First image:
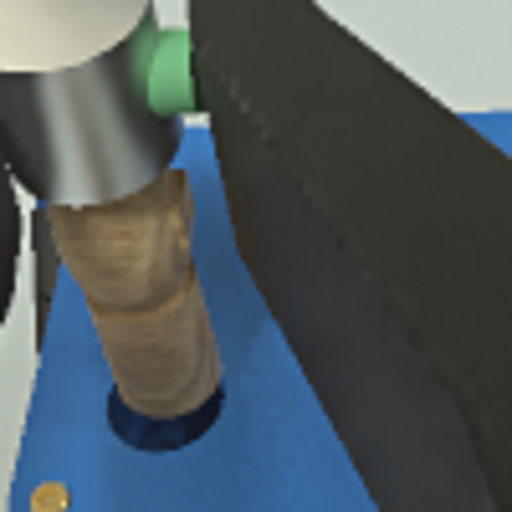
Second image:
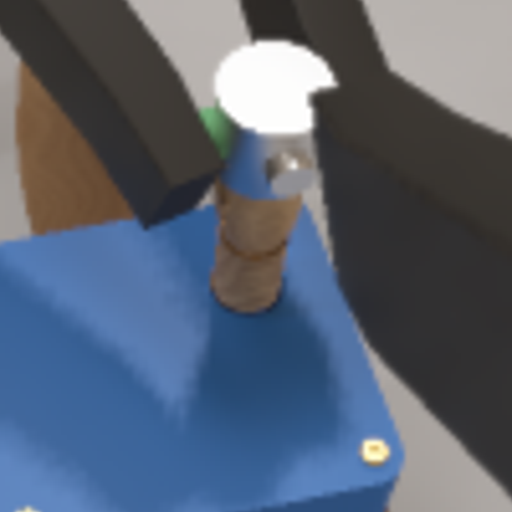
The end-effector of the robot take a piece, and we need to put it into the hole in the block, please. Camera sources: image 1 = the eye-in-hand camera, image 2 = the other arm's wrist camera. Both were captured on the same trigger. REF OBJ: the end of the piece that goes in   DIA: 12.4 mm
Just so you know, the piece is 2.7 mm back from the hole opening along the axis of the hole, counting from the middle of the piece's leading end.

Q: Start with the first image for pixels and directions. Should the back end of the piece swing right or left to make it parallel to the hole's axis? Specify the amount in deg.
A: 2° left
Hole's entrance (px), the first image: (164, 401)
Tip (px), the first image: (169, 376)
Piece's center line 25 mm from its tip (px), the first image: (124, 233)
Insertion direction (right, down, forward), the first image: [0.20, 0.69, 0.69]
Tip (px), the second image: (245, 284)
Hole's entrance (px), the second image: (247, 284)
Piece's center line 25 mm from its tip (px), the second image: (258, 205)
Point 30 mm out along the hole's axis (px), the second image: (263, 183)
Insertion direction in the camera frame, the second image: [-0.01, 0.59, 0.81]
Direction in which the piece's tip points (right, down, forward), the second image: [0.00, 0.55, 0.83]
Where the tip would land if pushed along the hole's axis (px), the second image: (244, 293)
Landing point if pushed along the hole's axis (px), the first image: (174, 389)
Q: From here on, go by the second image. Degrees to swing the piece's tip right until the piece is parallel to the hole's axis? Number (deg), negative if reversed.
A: 0
